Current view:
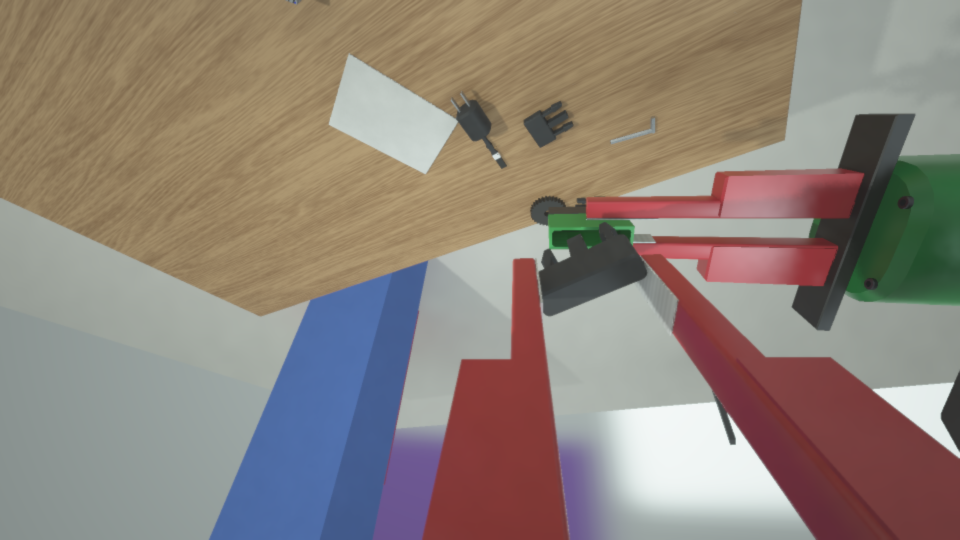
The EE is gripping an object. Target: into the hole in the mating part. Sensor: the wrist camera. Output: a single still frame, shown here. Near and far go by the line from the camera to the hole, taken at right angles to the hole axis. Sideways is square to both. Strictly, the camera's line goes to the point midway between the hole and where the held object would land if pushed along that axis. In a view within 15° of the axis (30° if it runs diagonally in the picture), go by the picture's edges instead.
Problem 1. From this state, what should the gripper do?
Twist the object 27° clockwise, as seen from its tail end. Move the object 6.7 mm right. Then guide it straight in.

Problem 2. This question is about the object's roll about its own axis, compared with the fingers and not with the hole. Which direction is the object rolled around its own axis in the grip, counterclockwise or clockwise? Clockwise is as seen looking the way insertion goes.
Counterclockwise
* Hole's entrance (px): (590, 238)
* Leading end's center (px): (576, 243)
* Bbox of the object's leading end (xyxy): [543, 221, 612, 263]
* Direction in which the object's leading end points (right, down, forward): [0.12, -0.41, 0.90]
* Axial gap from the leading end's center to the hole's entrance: 1.7 mm
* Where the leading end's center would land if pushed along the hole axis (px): (576, 241)
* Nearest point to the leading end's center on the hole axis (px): (591, 239)
